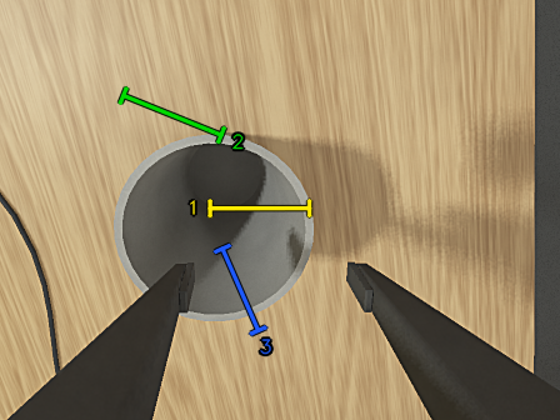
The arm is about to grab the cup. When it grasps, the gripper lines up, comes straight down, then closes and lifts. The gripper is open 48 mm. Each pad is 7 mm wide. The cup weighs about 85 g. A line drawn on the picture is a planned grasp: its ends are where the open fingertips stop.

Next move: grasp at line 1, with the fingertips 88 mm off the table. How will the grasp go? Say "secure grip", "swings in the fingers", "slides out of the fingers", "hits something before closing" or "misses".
secure grip
